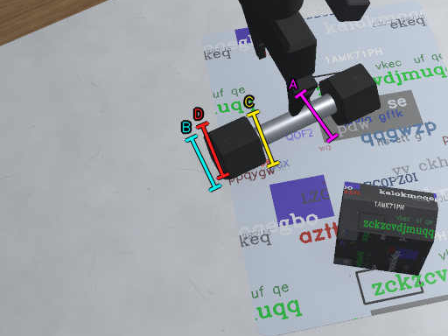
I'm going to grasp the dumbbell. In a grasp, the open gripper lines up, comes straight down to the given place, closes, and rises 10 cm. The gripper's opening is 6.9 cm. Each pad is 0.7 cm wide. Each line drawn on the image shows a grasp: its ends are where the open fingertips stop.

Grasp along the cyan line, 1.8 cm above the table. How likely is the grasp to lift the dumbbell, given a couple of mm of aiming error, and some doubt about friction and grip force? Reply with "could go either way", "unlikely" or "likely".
unlikely
